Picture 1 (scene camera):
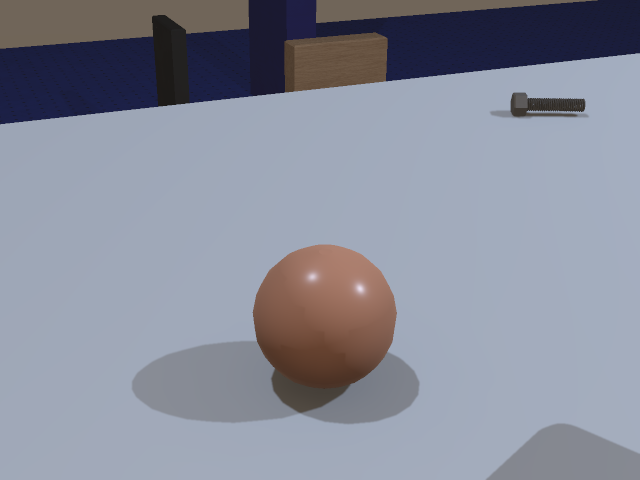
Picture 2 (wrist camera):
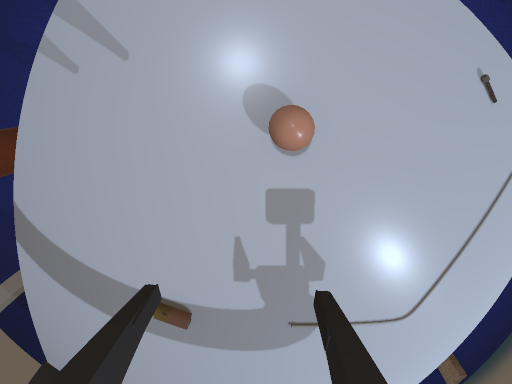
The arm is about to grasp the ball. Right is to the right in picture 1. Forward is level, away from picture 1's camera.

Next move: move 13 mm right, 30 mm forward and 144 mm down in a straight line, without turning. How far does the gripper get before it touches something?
All the way
